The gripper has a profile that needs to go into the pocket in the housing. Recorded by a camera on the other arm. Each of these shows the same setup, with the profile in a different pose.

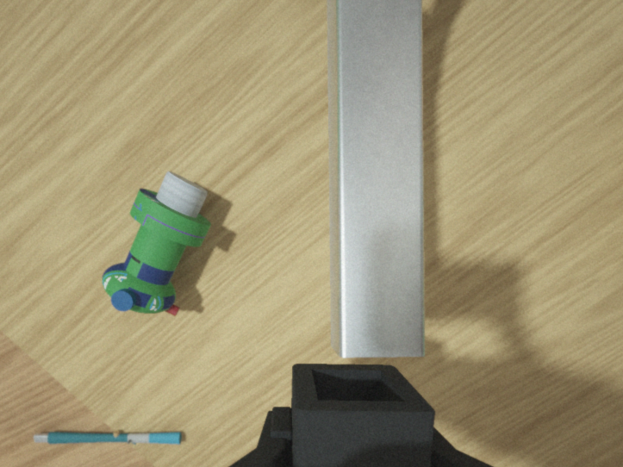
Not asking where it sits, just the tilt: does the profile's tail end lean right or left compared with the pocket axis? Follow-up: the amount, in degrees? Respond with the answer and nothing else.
left, 4°
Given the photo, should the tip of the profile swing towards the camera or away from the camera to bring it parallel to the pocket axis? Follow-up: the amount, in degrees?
away, 8°
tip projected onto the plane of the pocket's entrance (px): [371, 383]

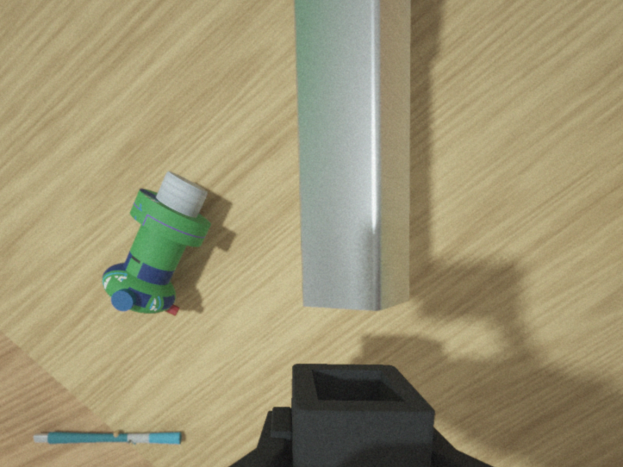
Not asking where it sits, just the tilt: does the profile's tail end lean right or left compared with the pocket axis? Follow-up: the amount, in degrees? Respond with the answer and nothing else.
left, 4°
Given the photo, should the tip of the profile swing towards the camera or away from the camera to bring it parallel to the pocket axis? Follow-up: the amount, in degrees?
away, 1°
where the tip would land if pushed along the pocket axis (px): [352, 386]

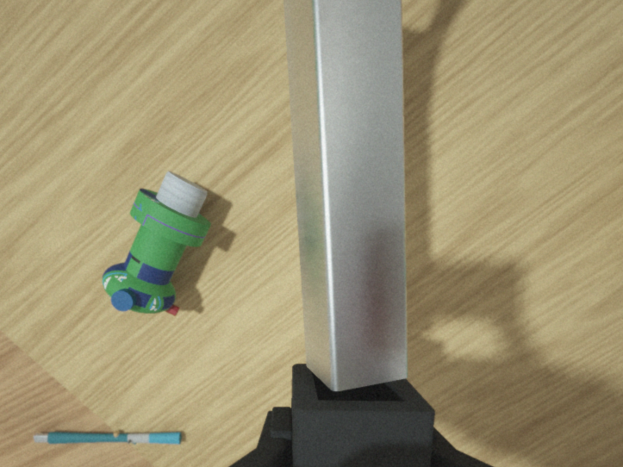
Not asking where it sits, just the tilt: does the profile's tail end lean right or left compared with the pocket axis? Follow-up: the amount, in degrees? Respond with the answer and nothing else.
left, 5°
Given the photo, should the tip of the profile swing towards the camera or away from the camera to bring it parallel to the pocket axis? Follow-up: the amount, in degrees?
towards, 1°
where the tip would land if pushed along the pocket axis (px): [352, 383]

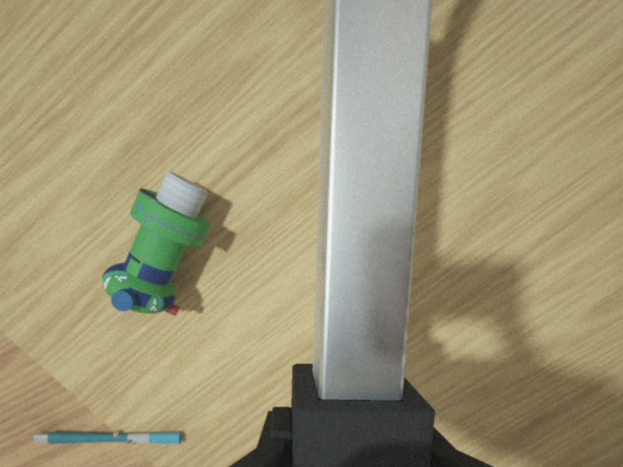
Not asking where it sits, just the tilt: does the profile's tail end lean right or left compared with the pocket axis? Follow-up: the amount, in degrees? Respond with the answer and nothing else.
0°
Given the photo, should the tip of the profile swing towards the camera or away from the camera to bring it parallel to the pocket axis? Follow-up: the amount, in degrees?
0°
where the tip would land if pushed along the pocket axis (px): [353, 383]

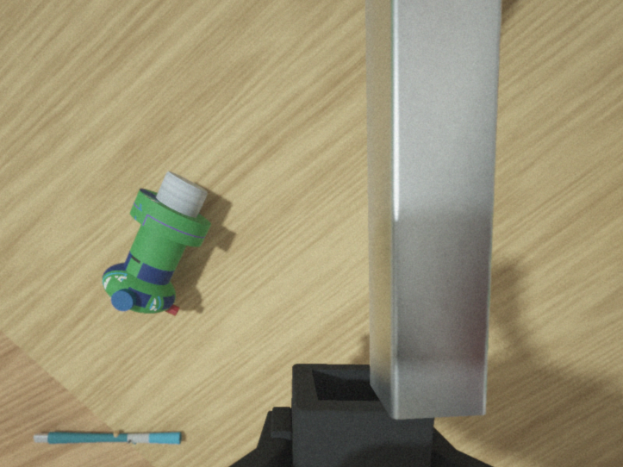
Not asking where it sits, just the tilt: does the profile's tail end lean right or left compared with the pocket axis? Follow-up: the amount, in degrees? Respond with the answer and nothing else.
left, 4°
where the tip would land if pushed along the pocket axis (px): [421, 400]
